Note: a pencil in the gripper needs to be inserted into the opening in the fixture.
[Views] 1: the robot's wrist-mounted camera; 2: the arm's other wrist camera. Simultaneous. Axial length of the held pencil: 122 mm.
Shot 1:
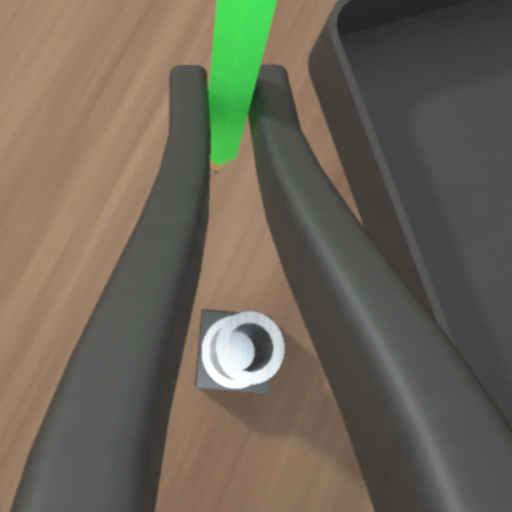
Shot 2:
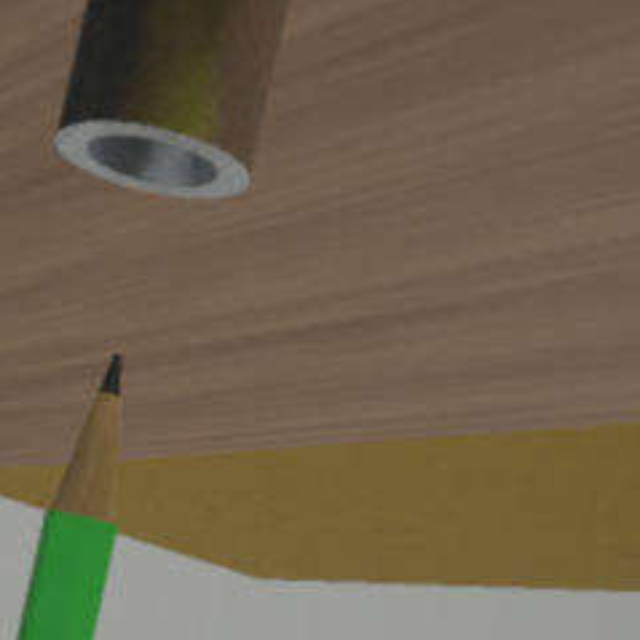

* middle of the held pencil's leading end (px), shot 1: (216, 171)
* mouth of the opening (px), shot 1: (250, 347)
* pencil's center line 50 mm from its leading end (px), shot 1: (230, 86)
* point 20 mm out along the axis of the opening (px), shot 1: (260, 344)
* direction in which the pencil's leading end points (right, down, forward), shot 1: [-0.04, 0.37, 0.93]
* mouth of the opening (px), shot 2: (152, 162)
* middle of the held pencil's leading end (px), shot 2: (118, 354)
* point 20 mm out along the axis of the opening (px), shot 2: (96, 408)
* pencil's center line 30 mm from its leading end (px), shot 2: (57, 624)
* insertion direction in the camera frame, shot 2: [0.22, -0.98, 0.01]
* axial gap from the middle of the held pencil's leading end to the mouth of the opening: 8.2 mm
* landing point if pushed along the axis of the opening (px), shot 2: (134, 280)
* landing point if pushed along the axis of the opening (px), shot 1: (214, 180)
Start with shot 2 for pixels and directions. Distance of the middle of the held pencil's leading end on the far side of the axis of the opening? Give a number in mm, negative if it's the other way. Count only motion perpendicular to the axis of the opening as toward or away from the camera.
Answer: 40.4
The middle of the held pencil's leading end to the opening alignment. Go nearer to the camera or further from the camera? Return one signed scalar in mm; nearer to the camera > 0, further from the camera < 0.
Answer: 40.4
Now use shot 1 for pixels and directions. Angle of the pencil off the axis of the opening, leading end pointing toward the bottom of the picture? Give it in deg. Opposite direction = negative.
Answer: 0
